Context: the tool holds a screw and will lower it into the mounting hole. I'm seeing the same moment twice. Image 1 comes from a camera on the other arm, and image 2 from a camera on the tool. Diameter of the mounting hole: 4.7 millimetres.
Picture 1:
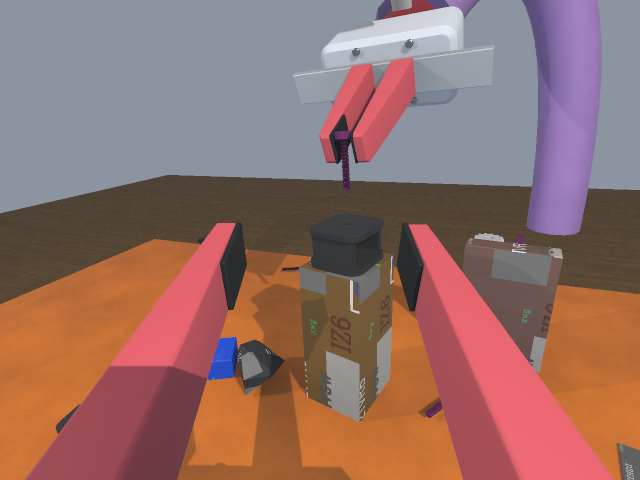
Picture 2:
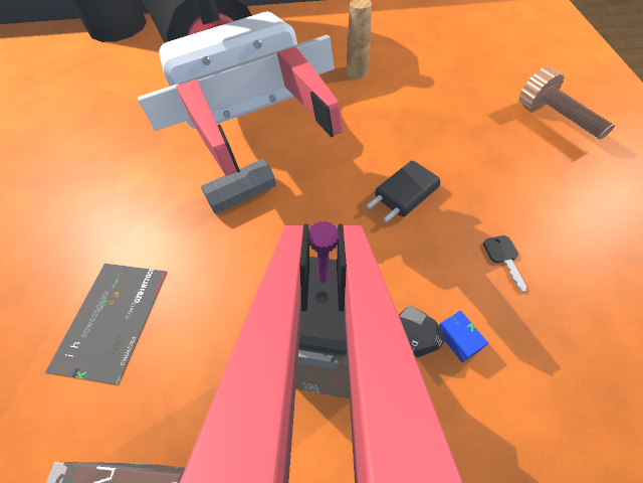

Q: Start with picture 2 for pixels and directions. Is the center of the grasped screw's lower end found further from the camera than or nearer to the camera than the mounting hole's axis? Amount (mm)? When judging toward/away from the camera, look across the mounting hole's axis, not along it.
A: 0 mm
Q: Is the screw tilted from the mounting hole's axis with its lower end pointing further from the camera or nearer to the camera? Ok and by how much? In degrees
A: 0.5° nearer
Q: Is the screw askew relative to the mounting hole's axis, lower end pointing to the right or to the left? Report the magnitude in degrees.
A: 2.4° left
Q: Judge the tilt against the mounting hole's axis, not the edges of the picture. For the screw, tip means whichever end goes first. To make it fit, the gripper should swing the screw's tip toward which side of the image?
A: Right
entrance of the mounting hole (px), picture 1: [349, 223]
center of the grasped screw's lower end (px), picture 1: [346, 189]
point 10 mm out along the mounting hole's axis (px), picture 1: [348, 205]
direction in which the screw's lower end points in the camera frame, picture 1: [0.08, 0.94, 0.33]
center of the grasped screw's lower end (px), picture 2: [323, 278]
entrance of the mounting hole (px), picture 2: [322, 297]
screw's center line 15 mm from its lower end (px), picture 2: [323, 257]
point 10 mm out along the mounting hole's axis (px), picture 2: [321, 287]
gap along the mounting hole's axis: 18 mm
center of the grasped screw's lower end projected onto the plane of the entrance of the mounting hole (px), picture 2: [324, 297]
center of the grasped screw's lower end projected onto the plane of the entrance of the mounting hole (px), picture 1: [347, 223]
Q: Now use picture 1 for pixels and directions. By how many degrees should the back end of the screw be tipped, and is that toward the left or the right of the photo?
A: 2.4°, toward the right.
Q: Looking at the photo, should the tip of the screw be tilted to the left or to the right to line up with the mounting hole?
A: To the left.
